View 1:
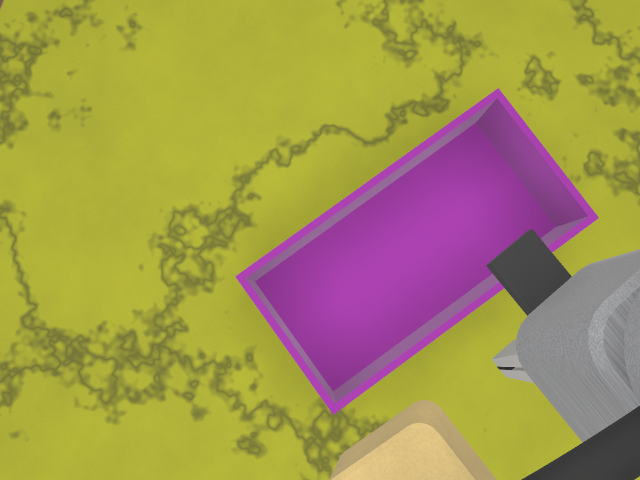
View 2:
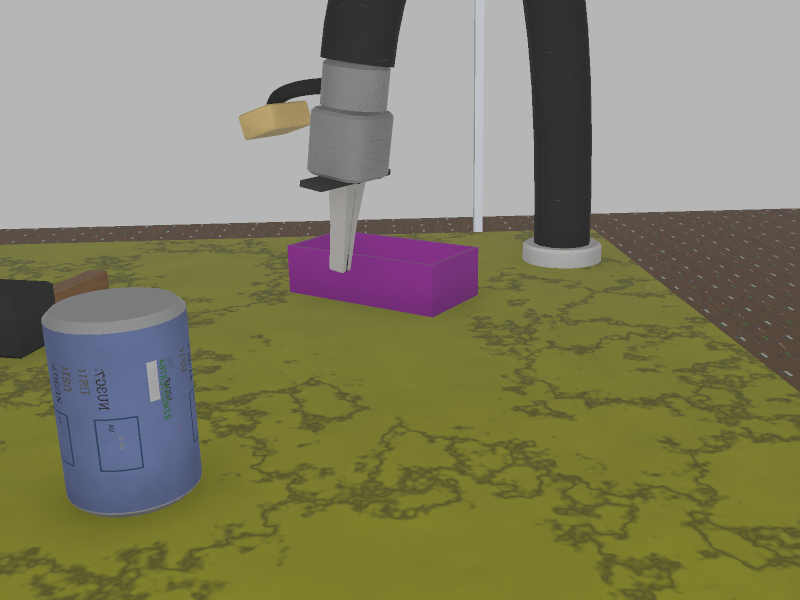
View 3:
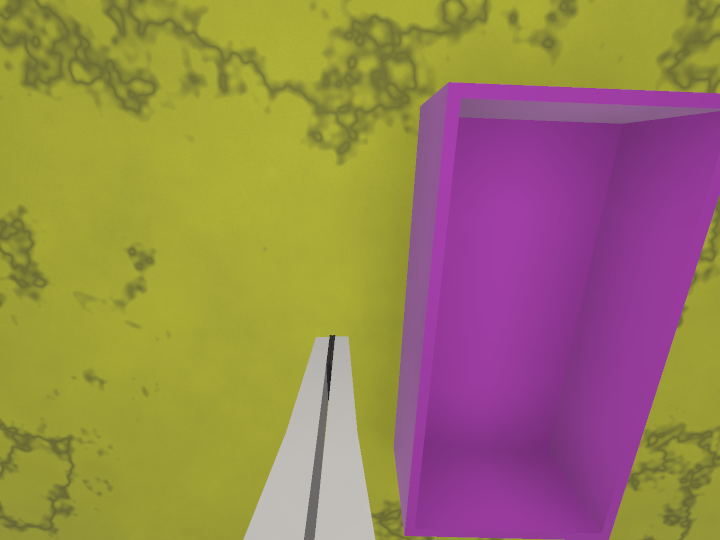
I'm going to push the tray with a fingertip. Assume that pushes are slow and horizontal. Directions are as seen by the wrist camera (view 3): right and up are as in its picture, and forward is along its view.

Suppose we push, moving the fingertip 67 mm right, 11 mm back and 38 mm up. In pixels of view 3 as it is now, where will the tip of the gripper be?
(525, 247)

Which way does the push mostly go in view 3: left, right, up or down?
right

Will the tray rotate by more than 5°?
Yes
